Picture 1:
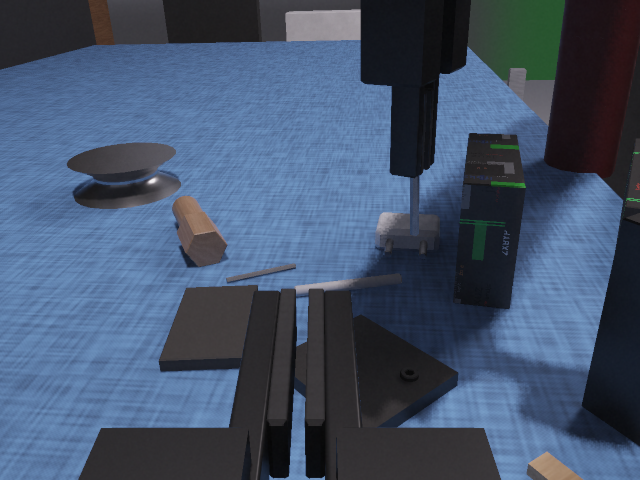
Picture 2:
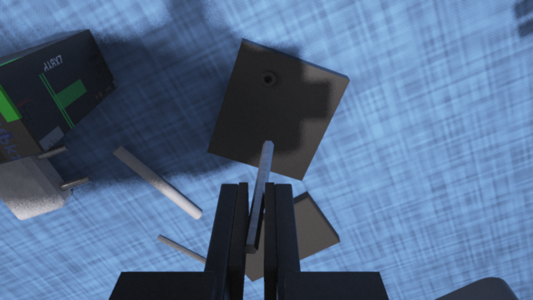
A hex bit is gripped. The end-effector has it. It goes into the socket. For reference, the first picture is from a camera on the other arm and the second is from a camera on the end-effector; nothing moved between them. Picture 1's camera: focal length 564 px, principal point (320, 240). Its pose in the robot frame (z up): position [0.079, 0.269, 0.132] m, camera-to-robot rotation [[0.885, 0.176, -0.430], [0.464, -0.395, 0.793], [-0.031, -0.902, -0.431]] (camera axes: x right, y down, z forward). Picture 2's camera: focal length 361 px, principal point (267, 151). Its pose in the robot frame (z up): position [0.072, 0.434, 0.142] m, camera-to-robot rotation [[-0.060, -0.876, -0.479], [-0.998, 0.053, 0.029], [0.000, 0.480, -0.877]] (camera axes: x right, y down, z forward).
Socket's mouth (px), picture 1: (409, 372)
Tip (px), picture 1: (414, 234)
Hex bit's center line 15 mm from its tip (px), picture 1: (414, 191)
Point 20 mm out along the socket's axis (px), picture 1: (411, 328)
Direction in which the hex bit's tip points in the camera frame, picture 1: [0.05, 0.95, 0.32]
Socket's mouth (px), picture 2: (268, 79)
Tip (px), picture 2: (268, 144)
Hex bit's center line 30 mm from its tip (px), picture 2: (255, 217)
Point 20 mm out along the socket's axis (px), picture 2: (268, 96)
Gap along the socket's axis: 58 mm
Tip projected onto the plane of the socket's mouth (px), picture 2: (268, 81)
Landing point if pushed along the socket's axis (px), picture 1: (408, 371)
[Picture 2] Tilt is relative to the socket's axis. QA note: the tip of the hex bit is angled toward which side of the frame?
Right
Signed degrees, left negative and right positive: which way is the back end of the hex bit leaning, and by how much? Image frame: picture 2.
-5°
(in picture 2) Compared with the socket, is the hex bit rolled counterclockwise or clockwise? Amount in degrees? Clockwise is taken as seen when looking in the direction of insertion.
Hard to tell from this view: probably between 13° counterclockwise and 46° counterclockwise. I'd look again from closer, or from another side.
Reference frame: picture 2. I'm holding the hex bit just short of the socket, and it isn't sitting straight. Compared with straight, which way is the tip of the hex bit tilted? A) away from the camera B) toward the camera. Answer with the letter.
B
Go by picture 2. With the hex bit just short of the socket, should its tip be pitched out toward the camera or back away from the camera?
Back away from the camera
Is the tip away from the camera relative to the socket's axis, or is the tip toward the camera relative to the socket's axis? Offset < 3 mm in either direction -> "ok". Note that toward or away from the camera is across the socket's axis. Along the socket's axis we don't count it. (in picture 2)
ok
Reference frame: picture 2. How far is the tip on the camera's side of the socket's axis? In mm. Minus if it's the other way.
-1
